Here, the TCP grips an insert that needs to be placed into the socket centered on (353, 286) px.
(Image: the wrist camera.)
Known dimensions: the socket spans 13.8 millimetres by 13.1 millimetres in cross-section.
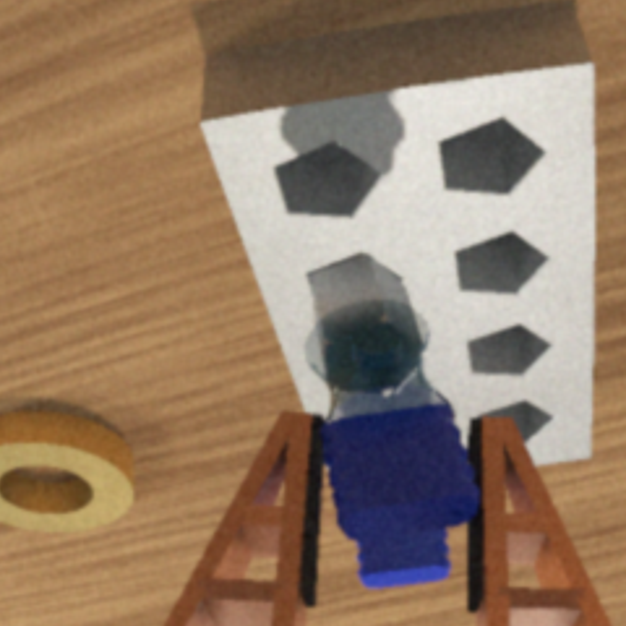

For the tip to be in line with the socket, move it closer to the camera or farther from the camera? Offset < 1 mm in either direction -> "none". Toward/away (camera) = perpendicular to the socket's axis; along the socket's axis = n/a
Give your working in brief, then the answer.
Tip at (353, 290), socket at (353, 286)
Gap along the axis ≈ 12.9 mm
Pushed straight in, it lands at (348, 215)
Its miss has a component of 71.2 px closer to the camera
Scale that way ≈ 4.83 px/mm
Offset = 71.2 / 4.83 = 14.7 mm
Final answer: Farther

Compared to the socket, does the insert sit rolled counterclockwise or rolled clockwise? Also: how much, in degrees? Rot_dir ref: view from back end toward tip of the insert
8° clockwise

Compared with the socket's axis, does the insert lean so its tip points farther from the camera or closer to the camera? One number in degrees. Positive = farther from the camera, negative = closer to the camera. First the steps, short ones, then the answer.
Tip at (353, 290)
30 mm back along its center line: (400, 475)
If it were straight, that would be at (367, 501)
The difference has a component of 19.1 px closer to the camera
At about 4.54 px/mm, that's 19.1 / 4.54 = 4.2 mm
Its back end leans asin(4.2 / 30) = 8° that way, so its tip points farther from the camera
Final answer: 8

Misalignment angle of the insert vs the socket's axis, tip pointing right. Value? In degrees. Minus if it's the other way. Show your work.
Tip at (353, 290)
30 mm back along its center line: (400, 475)
If it were straight, that would be at (367, 501)
The difference has a component of 33.4 px right
At about 9.24 px/mm, that's 33.4 / 9.24 = 3.6 mm
Its back end leans asin(3.6 / 30) = 7° that way, so its tip points left
Final answer: -7
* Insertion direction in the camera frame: [-0.06, -0.83, 0.56]
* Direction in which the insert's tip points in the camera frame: [-0.18, -0.73, 0.66]
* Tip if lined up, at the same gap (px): (358, 359)
